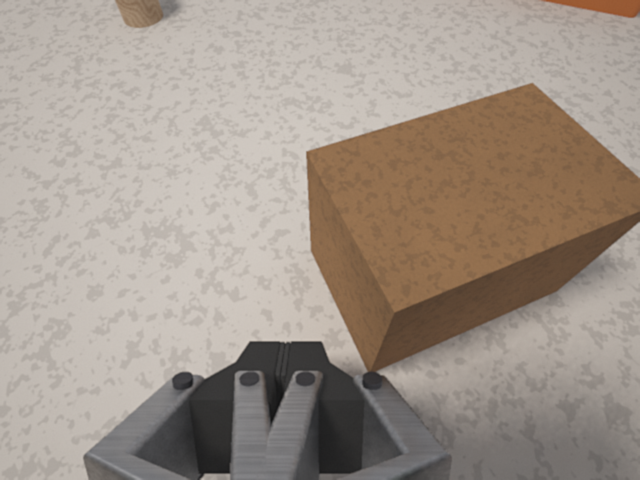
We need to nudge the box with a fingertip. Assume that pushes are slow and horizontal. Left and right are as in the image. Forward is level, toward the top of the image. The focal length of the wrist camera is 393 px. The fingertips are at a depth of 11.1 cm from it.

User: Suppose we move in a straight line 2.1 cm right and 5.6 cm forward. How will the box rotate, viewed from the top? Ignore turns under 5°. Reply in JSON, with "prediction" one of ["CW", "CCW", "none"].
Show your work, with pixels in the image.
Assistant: The push goes from (286, 373) to (351, 212).
In the image, it goes mostly up.
The center of mass is at (449, 231).
The push's line passes left of the center of mass.
Pushing up, left of the center of mass, turns it clockwise.
Answer: {"prediction": "CW"}

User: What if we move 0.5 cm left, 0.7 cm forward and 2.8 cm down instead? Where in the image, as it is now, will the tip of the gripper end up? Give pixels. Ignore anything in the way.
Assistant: (278, 372)
